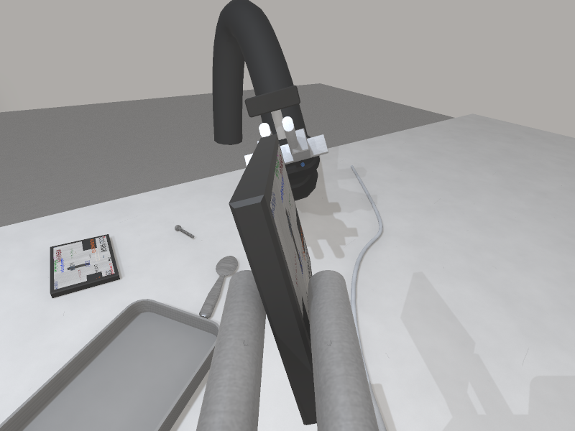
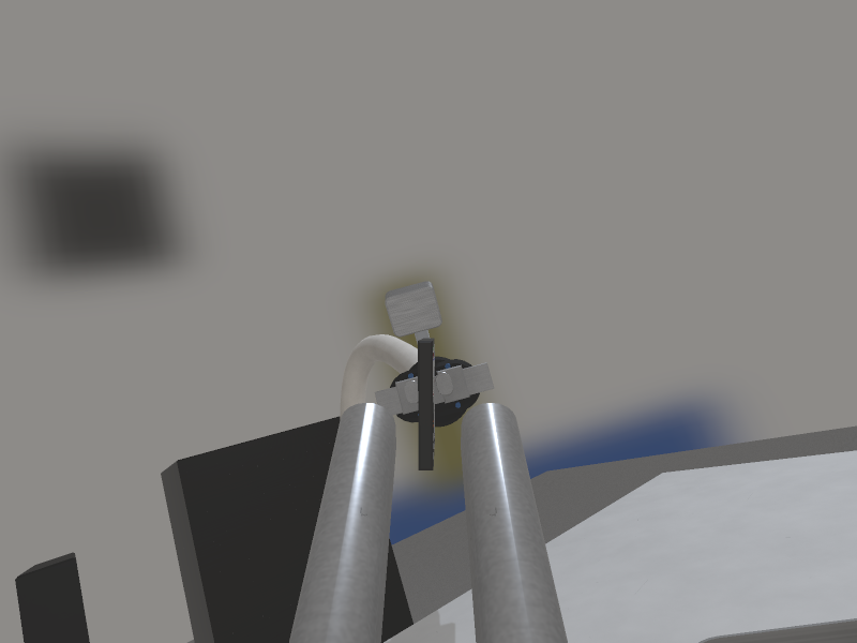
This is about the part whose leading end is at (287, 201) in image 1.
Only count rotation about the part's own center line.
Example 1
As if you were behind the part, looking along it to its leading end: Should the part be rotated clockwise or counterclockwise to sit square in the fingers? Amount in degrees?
Clockwise, 15 degrees

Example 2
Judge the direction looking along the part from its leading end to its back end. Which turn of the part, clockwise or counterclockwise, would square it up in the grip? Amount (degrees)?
Counterclockwise, 15 degrees

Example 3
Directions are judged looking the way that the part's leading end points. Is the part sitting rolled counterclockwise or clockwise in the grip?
Counterclockwise

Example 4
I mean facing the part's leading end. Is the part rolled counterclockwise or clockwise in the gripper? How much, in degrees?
Clockwise, 15 degrees
